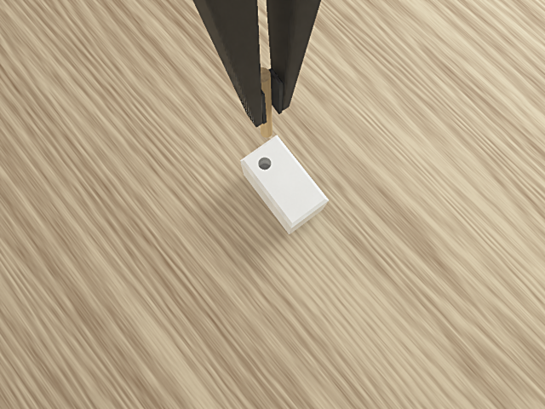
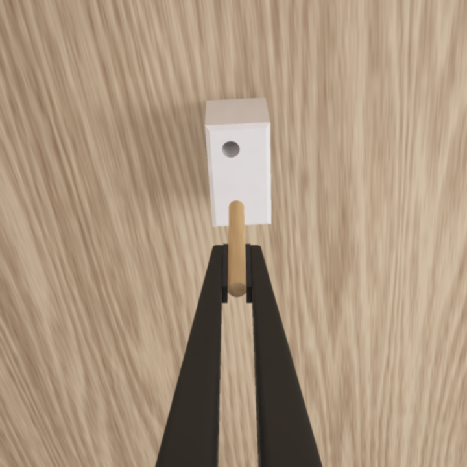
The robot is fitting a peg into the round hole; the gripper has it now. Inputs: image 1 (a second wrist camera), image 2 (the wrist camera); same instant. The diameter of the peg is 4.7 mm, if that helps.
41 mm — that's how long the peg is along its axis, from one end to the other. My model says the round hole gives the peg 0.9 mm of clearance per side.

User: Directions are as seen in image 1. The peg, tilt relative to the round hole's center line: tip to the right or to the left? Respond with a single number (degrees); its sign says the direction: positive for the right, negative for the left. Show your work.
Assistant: Tip at (266, 132)
30 mm back along its center line: (263, 93)
If it were straight, that would be at (264, 92)
The difference has a component of 1.4 px to the left
At about 3.23 px/mm, that's 1.4 / 3.23 = 0.4 mm
Its rear end leans asin(0.4 / 30) = 1° that way, so its tip points to the right
=> +1
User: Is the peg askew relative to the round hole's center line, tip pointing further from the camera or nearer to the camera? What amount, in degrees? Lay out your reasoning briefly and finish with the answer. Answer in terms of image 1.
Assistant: If it were straight, the peg would be seen about 23° from end-on
It's seen about 23° from end-on
Its rear end leans 23 - 23 = 0°
=> 0°
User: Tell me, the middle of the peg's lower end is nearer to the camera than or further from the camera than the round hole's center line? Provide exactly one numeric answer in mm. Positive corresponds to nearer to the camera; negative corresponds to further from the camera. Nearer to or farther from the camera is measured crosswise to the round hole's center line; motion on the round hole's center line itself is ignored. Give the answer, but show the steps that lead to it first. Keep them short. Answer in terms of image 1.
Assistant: Image 1: tip at (266, 132), round hole at (264, 163)
Image 2: tip at (236, 207), round hole at (230, 149)
Let g be the gap along the axis, d the offset away from image 1's camera, and s the offset to the right in image 1
s ≈ 1.6 mm
In image 1 it looks 12.1 mm out along the axis: 0.32 g + 0.95 d - 0.01 s = 12.1
In image 2 it looks 17.5 mm out along the axis: 0.42 g - 0.77 d + 0.48 s = 17.5
Solving: g = 39.1 mm, d = -0.4 mm
=> +0.4
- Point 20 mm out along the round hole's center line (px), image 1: (263, 149)
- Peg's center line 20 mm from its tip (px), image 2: (236, 243)
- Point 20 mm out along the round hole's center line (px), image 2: (231, 175)
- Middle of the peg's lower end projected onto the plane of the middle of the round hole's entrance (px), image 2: (234, 152)
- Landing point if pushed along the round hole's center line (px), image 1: (267, 163)
